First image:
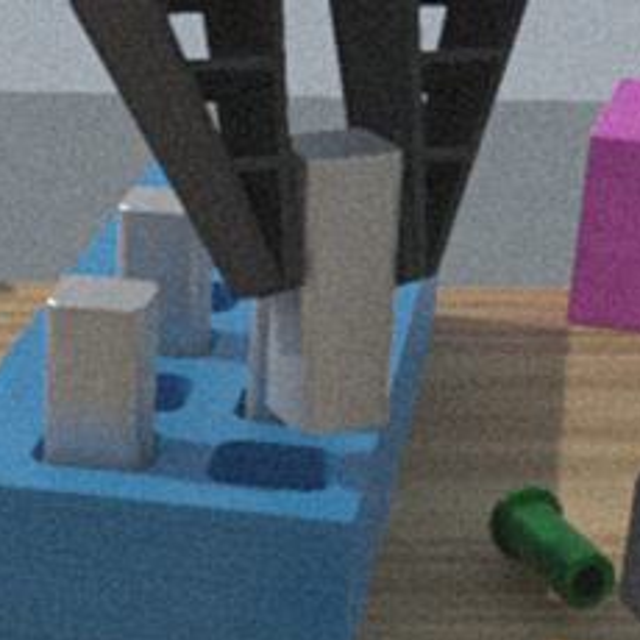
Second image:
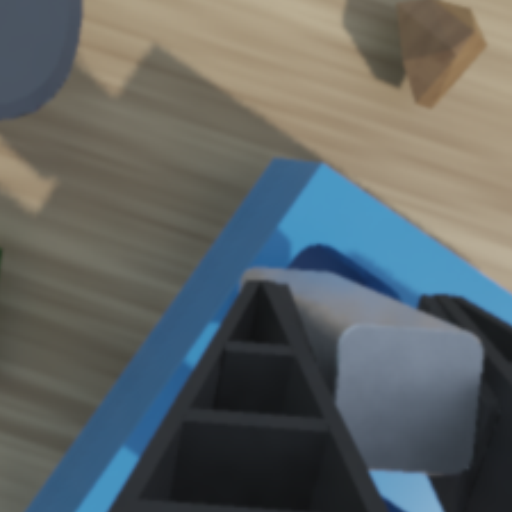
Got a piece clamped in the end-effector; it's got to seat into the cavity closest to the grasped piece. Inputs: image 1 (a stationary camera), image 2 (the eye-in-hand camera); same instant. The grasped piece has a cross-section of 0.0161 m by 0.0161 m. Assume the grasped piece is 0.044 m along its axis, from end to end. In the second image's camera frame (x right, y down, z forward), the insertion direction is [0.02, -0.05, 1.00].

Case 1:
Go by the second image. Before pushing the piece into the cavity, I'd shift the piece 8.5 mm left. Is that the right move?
No. That move goes the wrong way. Swing the piece's tail end 2° left, pivoting on its tip. Twist it 30° clockwise, as seen from its tail end. Move the piece 8.5 mm right. Then guide it straight in.
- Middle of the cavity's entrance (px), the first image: [273, 465]
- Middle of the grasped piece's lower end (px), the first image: [326, 414]
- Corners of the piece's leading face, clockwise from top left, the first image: [262, 403], [352, 391], [392, 425], [300, 437]
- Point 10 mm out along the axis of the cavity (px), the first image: [277, 407]
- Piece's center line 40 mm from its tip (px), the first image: [337, 169]
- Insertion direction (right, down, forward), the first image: [-0.04, 0.88, 0.48]
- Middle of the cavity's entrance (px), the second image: [326, 319]
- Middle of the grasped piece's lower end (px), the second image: [287, 320]
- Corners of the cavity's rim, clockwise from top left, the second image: [312, 232], [415, 303], [341, 405], [239, 334]
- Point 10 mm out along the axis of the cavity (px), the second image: [346, 332]
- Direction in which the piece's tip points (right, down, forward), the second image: [-0.03, -0.04, 1.00]
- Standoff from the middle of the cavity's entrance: 8.3 mm
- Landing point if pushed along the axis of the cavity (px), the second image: [275, 310]
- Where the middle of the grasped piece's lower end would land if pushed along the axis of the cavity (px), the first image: [323, 462]

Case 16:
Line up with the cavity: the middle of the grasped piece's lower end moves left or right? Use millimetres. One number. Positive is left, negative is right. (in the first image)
8.1

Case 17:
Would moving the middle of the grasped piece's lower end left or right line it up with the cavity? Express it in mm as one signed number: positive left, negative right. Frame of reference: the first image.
8.1
